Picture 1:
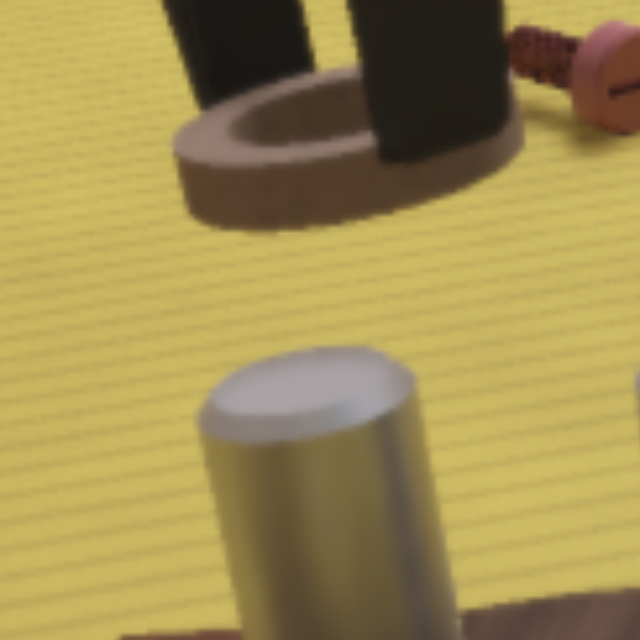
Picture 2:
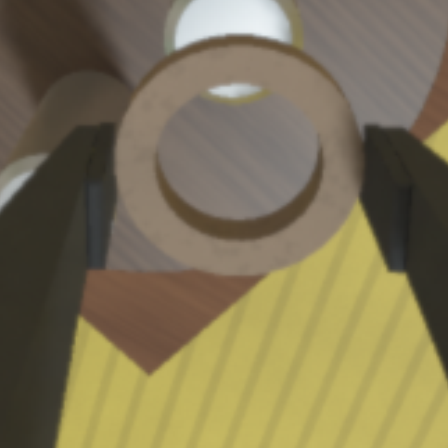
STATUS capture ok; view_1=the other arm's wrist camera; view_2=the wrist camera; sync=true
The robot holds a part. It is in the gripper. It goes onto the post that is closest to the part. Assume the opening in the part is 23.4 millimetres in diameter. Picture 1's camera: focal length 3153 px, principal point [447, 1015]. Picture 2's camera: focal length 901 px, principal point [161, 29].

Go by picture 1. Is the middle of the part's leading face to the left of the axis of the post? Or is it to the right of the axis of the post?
Right

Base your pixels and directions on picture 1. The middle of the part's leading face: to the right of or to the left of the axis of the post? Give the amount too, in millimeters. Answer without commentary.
Right, 9.2 mm

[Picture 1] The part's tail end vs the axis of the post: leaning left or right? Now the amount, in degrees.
Left, 1 deg

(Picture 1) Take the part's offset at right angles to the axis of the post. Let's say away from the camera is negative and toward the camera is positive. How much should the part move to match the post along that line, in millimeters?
+5.1 mm

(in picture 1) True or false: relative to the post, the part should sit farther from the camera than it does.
False
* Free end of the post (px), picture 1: [301, 379]
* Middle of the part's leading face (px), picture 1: [355, 174]
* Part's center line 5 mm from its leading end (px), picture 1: [345, 124]
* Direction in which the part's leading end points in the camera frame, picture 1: [0.19, 0.85, 0.49]
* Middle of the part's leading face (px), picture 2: [237, 146]
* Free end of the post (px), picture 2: [233, 42]
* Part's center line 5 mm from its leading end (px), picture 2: [238, 160]
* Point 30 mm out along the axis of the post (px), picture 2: [233, 108]
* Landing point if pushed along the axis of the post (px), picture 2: [237, 103]
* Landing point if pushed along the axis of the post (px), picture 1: [387, 346]
